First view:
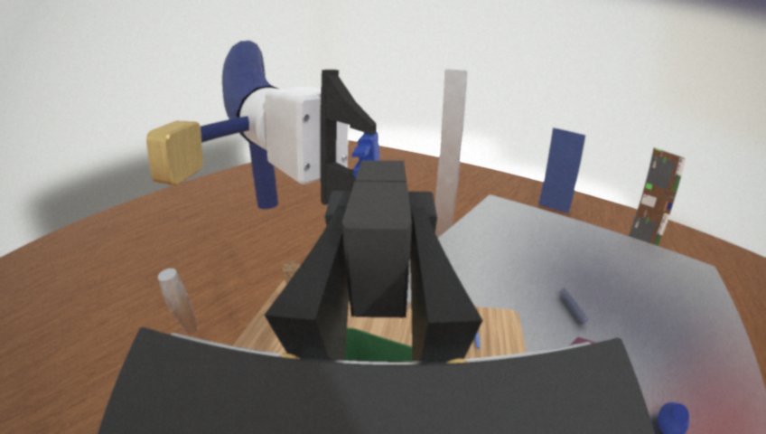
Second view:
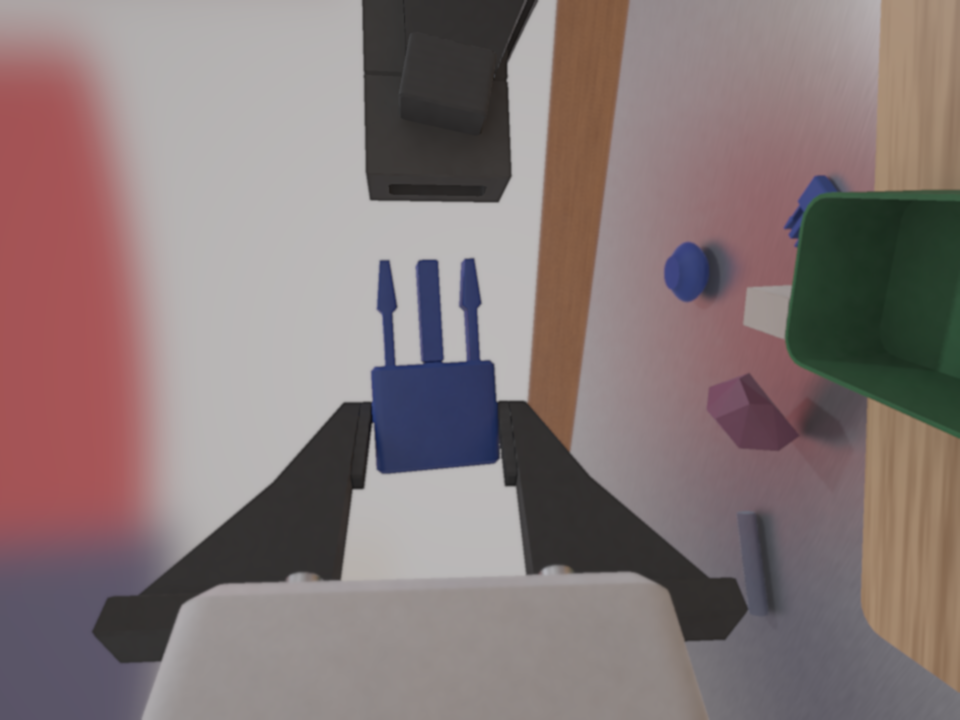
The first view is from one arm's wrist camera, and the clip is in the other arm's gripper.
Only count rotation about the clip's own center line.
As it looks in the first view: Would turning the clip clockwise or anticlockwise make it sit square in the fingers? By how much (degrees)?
7 deg clockwise
